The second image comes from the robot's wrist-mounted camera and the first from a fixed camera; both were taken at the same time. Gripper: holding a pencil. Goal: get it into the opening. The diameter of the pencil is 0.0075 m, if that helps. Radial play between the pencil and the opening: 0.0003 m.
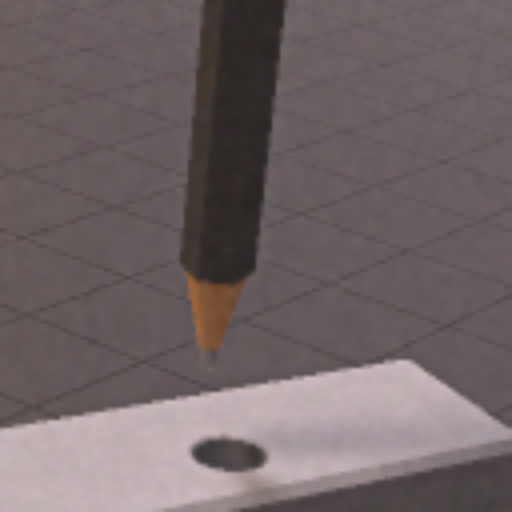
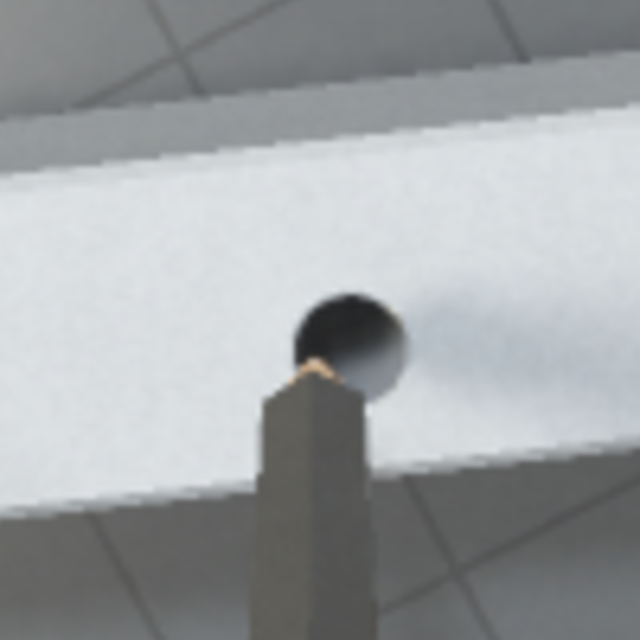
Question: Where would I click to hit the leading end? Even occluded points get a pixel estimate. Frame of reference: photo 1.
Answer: x=207, y=369
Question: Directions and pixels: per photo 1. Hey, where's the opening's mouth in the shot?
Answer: x=230, y=452
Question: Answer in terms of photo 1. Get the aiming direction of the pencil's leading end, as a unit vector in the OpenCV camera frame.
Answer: [-0.13, 0.78, 0.61]
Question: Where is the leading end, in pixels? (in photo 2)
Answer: x=315, y=362
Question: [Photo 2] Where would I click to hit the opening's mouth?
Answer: x=351, y=352
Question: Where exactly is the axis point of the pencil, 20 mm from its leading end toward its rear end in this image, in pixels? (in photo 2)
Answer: x=315, y=474
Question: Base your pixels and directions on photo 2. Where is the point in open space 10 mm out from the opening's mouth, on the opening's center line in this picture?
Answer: x=356, y=383
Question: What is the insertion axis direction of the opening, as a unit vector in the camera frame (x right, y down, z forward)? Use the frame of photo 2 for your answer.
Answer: [-0.02, -0.13, 0.99]
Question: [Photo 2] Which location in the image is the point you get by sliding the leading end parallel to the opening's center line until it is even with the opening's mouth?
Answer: x=313, y=334
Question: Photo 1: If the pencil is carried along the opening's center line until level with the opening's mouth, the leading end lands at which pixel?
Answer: x=201, y=450
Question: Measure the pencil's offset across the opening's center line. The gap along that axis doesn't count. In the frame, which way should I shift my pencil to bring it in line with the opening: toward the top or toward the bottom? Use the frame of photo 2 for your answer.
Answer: bottom
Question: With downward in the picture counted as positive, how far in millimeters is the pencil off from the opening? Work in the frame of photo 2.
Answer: -1.3 mm
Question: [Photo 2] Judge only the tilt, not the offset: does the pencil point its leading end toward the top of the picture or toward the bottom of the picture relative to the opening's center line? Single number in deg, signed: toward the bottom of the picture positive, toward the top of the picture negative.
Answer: -7
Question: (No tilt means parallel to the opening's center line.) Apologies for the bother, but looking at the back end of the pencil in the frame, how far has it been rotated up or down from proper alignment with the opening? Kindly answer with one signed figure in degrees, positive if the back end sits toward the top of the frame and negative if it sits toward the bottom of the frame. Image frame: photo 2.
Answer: -7°
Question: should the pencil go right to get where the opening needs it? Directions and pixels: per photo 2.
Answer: yes
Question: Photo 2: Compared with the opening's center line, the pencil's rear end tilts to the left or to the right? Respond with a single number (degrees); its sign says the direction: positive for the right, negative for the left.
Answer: -1
